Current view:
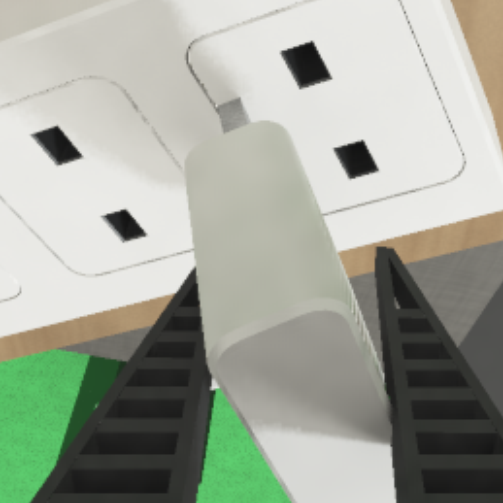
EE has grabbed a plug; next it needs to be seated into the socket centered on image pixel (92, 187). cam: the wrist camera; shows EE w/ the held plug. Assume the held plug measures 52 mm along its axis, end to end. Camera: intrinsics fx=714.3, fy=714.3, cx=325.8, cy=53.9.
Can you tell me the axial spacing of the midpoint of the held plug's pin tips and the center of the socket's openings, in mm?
1 mm

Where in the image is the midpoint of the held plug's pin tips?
(256, 162)

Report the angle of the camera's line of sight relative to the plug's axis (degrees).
38°

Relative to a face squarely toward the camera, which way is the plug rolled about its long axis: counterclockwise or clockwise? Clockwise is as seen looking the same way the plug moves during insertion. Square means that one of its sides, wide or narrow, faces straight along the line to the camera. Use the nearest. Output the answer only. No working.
counterclockwise

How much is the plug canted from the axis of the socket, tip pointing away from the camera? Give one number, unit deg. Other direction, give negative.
11

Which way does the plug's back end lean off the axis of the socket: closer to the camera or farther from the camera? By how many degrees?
closer, 11°

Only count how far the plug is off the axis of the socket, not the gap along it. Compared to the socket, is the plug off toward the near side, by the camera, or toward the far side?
Toward the near side, 17 mm.

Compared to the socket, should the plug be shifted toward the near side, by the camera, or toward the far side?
Toward the far side, 17 mm.

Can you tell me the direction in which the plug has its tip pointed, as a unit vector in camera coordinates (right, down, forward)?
[-0.24, -0.47, 0.85]

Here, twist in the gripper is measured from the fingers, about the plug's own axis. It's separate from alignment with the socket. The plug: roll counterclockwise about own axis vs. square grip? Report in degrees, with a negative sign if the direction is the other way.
18

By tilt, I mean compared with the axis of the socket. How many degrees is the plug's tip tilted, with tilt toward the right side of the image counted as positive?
-13°

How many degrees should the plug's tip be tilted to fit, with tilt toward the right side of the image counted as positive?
13°

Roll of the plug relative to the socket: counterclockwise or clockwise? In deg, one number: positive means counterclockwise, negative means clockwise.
-7

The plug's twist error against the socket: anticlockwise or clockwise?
The twist error is clockwise.

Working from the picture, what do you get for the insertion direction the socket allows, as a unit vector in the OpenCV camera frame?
[0.02, -0.58, 0.82]

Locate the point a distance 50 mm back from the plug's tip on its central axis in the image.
(325, 422)

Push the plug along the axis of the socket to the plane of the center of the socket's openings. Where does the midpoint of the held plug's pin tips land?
(257, 158)
